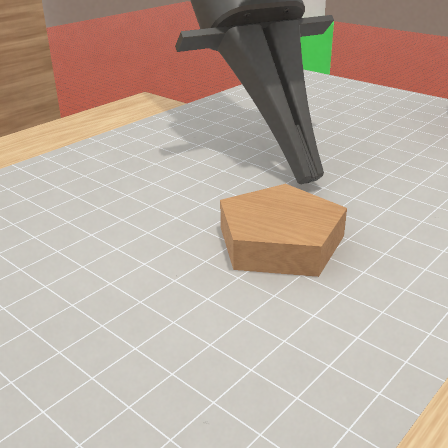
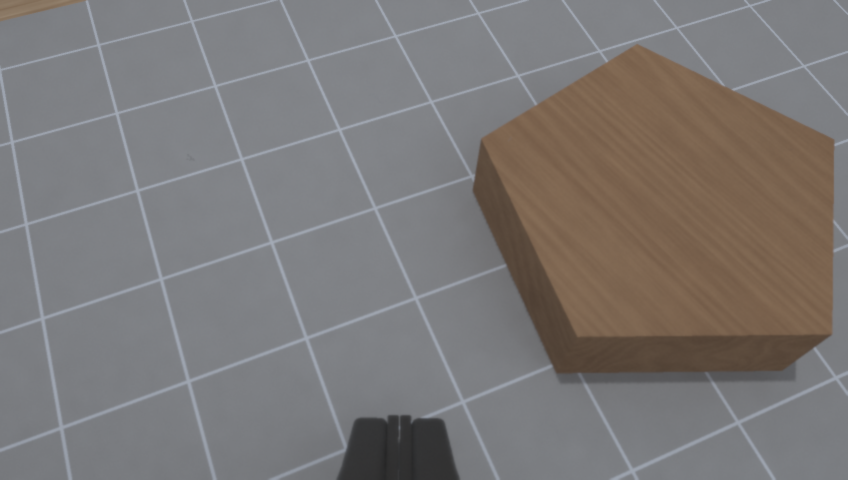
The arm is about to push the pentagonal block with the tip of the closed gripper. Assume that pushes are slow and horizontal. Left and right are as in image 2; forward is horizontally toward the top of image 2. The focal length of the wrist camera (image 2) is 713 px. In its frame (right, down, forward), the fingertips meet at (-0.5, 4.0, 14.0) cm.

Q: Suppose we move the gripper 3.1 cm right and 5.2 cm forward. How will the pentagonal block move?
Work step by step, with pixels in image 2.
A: The push goes from (399, 445) to (535, 222).
In image 2, it goes mostly up.
The center of mass is at (655, 212). Projected to the push's height, it's at (653, 217).
The push's line passes left of the center of mass.
Pushing up, left of the center of mass, turns it clockwise.
Answer: It slides, and turns clockwise by about 15° (seen from above).

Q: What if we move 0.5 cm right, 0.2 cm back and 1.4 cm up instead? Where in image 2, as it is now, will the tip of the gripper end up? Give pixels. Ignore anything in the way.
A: (425, 438)

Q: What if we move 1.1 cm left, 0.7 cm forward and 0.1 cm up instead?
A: (346, 406)
